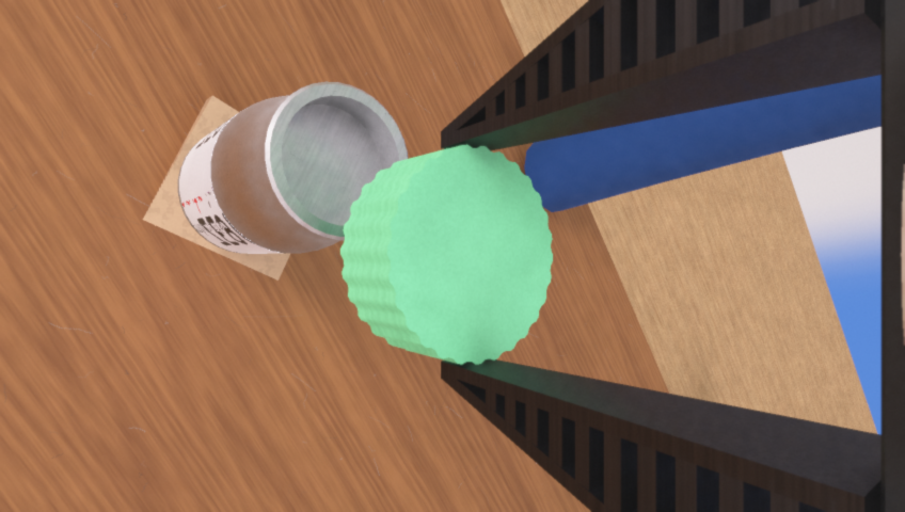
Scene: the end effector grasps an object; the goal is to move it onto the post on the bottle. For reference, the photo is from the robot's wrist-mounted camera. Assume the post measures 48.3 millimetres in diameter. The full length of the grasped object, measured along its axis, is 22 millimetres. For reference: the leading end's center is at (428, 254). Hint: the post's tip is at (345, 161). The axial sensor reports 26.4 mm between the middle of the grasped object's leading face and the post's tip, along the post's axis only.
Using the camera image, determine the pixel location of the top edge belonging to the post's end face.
(332, 84)
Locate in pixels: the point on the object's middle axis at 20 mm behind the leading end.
(475, 254)
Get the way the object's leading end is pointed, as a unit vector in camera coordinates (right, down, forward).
[-0.62, 0.00, 0.78]
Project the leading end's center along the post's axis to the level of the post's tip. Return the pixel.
(380, 254)
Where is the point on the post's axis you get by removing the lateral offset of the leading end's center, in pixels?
(391, 147)
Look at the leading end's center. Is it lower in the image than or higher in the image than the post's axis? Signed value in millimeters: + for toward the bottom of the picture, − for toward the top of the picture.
30.4
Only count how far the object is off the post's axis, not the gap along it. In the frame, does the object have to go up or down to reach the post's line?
It has to go up in the frame.
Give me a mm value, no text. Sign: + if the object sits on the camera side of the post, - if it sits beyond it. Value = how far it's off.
-7.1
